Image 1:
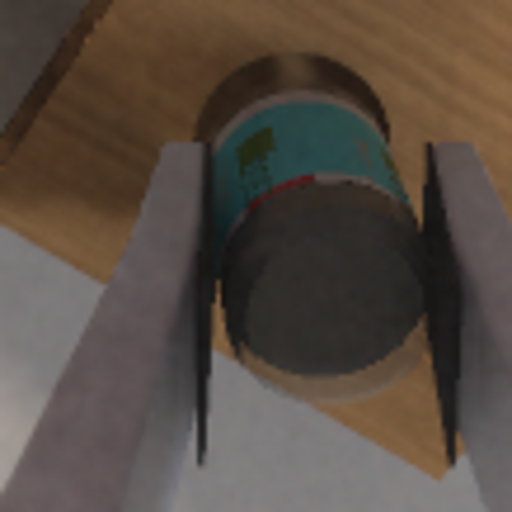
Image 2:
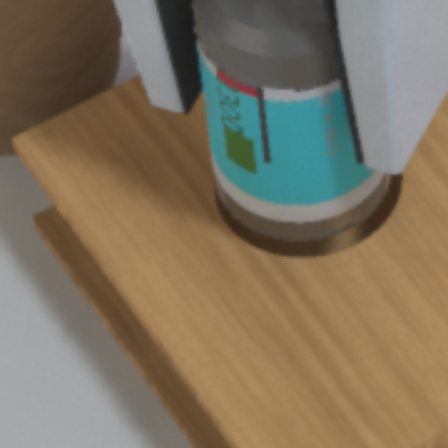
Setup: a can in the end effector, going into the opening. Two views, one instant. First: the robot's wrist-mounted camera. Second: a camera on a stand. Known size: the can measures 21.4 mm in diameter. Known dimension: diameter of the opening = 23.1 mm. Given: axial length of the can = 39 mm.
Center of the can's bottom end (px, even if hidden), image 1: (293, 161)
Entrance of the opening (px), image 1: (292, 147)
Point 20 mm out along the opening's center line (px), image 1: (302, 217)
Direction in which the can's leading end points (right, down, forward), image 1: [-0.09, -0.39, 0.91]
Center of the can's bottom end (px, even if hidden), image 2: (303, 180)
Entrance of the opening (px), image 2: (308, 182)
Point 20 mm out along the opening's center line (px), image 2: (291, 78)
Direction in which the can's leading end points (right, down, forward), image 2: [-0.04, 0.54, 0.84]
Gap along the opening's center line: 1.8 mm
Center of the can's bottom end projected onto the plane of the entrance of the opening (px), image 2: (305, 188)
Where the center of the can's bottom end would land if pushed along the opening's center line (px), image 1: (292, 155)

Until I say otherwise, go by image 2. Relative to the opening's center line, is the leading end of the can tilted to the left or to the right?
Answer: Left

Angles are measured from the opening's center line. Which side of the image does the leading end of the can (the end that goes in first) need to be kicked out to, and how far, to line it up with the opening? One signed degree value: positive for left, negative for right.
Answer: -2°

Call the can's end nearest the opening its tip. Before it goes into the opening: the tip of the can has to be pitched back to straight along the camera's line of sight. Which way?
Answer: Toward the lens

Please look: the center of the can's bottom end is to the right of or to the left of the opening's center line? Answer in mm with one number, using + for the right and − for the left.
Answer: -0.5

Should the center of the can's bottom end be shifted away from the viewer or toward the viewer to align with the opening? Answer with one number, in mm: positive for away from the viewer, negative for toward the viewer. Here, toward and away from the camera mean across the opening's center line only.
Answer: +0.9

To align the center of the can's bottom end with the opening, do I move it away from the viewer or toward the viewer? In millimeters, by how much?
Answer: 0.9 mm away
